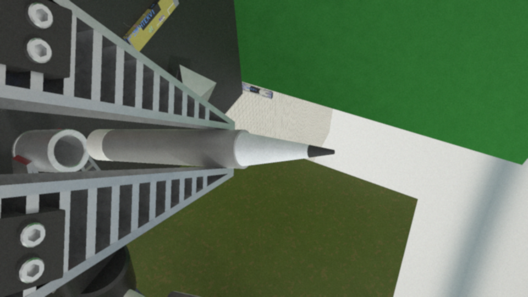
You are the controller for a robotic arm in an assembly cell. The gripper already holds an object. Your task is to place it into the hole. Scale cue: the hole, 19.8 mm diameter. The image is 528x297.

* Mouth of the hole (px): (70, 151)
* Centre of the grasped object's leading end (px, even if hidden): (99, 144)
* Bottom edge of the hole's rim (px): (70, 166)
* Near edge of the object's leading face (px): (86, 144)
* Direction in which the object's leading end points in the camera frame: [-0.89, -0.03, 0.45]
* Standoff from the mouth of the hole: 22 mm
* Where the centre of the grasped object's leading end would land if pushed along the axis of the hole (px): (76, 144)
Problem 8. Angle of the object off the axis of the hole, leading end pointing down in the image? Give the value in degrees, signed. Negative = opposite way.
-1
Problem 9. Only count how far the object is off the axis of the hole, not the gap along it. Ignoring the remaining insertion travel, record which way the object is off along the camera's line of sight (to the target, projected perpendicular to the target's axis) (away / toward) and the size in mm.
Away, 4 mm
